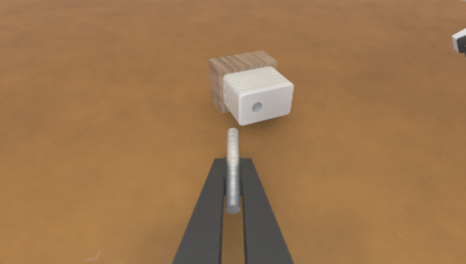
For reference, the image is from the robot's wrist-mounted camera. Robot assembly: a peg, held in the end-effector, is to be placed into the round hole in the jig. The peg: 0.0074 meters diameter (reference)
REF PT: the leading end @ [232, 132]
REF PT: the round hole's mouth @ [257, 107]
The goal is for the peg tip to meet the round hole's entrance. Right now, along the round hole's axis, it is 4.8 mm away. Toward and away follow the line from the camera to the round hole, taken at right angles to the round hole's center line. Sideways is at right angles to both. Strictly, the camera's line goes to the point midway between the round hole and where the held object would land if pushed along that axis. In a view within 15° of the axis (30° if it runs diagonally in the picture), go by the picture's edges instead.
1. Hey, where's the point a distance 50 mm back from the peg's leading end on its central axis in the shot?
[232, 193]
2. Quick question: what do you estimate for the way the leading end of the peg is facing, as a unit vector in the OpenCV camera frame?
[0.00, -0.65, 0.76]
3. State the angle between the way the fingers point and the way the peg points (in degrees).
13 degrees
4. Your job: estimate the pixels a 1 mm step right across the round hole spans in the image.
1.5
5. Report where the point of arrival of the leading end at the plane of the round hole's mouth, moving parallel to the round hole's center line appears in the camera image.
[230, 128]
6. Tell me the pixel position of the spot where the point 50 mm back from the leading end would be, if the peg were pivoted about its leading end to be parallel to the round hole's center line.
[267, 185]
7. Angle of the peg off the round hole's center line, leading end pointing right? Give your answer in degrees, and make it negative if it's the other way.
20
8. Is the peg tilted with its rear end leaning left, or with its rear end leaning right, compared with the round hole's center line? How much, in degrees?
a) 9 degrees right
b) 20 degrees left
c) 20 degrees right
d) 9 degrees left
b
